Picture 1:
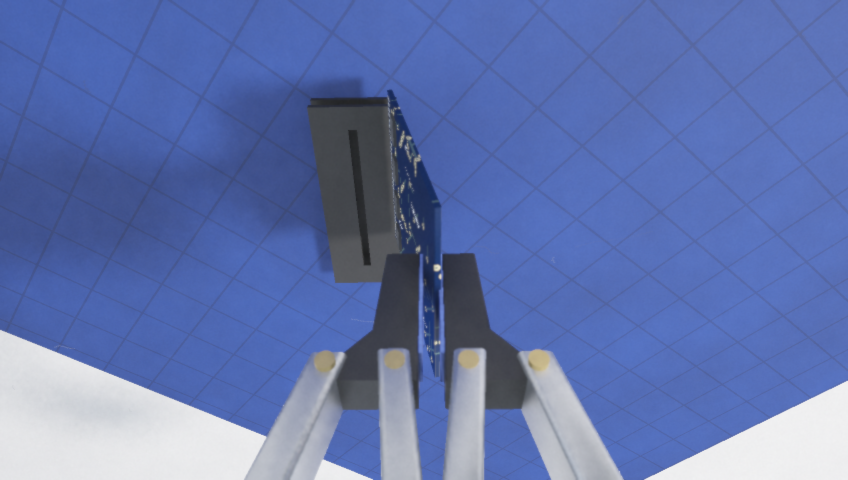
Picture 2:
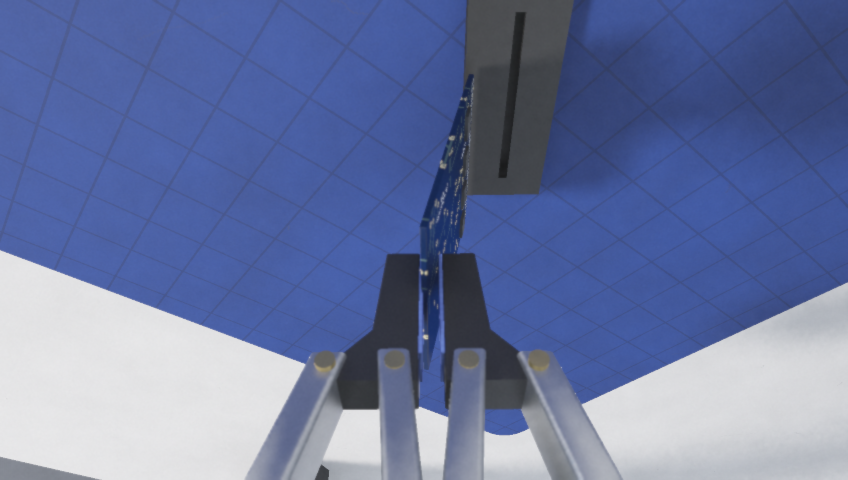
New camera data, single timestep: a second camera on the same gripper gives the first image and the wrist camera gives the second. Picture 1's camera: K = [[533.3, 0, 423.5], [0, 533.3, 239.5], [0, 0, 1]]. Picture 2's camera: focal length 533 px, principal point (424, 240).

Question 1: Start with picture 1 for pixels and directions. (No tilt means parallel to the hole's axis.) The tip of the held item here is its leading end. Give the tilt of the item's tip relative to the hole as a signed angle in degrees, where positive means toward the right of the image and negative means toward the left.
-12°
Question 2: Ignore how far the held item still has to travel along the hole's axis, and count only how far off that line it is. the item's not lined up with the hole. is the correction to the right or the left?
to the left
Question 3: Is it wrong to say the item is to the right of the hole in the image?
No
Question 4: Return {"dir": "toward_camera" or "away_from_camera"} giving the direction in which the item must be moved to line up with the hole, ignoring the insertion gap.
{"dir": "away_from_camera"}
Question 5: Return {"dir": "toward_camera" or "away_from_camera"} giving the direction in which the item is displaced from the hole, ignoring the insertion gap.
{"dir": "toward_camera"}
